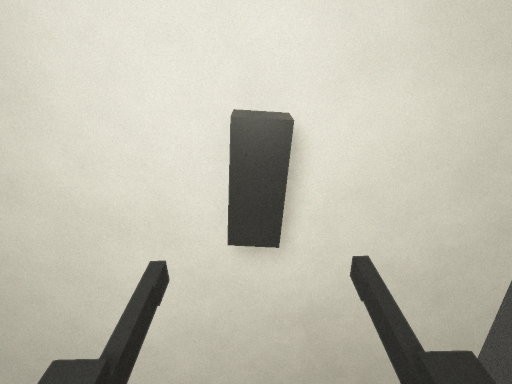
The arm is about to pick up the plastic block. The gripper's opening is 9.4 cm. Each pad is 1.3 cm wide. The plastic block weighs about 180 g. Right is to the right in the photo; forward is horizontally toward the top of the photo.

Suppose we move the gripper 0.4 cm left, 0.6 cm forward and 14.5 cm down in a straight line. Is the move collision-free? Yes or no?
No
